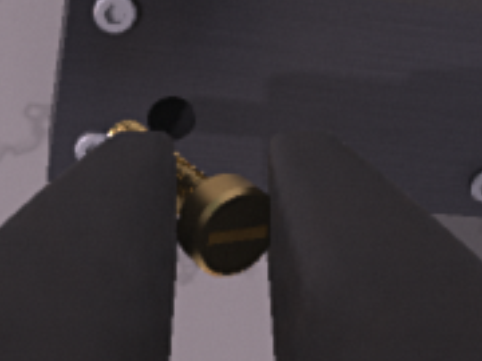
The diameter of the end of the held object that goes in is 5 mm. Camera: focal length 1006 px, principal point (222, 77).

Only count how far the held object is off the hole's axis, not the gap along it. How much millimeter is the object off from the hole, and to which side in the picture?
6.0 mm to the left
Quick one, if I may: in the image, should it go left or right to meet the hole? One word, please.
right
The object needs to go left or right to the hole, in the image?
Right
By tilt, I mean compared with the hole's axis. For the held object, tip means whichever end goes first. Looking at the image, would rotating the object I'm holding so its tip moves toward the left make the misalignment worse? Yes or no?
Yes
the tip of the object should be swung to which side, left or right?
right
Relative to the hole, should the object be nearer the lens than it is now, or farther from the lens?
Farther
